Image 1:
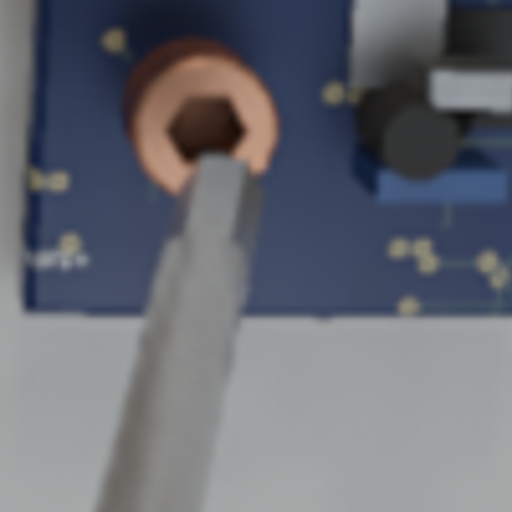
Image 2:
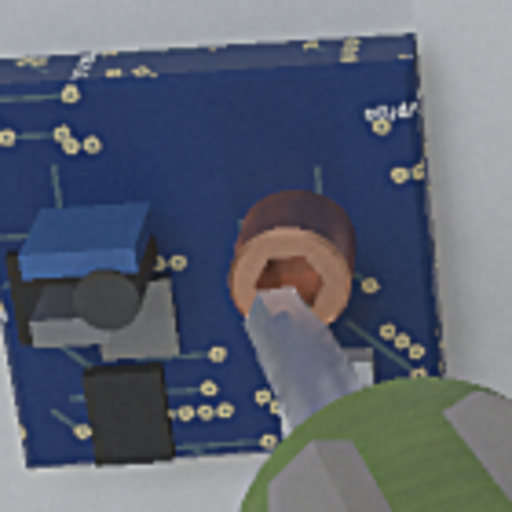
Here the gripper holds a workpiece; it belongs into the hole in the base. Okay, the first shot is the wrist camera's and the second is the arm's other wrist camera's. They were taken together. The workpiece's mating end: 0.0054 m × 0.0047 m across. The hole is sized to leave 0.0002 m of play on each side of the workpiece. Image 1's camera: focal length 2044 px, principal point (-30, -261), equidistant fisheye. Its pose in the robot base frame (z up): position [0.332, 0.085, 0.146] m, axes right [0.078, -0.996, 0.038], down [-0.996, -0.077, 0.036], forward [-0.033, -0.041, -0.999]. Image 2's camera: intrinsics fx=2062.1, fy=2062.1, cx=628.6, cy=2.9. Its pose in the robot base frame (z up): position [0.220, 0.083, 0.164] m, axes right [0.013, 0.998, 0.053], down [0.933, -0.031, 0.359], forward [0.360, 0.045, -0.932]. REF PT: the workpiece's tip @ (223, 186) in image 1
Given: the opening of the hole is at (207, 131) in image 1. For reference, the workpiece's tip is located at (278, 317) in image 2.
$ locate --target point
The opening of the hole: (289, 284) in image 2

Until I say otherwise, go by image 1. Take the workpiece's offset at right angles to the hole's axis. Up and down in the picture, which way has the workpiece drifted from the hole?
Down
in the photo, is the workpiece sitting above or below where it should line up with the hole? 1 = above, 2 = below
2
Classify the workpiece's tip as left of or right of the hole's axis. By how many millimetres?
0.2 mm left
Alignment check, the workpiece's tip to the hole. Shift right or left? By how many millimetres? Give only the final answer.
0.2 mm right
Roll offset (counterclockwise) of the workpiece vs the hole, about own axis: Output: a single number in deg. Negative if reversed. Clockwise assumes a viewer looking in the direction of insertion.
0
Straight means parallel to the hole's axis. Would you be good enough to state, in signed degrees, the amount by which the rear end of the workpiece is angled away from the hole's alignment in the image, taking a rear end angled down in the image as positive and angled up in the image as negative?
+16°
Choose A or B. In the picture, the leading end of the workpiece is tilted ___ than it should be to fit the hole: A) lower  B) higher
B
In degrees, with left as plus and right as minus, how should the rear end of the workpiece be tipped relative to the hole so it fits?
-15°
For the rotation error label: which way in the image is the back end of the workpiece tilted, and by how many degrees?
Left, 15°
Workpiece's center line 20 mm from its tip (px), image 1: (182, 366)
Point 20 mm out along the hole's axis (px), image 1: (259, 208)
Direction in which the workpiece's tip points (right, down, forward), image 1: [0.22, -0.30, 0.93]
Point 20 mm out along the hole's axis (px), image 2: (262, 417)
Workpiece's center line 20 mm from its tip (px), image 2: (311, 377)
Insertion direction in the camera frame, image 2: [-0.05, -0.36, 0.93]
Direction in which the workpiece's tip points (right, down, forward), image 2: [-0.28, -0.06, 0.96]
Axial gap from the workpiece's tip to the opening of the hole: 8.4 mm
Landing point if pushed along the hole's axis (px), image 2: (289, 266)
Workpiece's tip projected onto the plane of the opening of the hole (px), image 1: (203, 155)
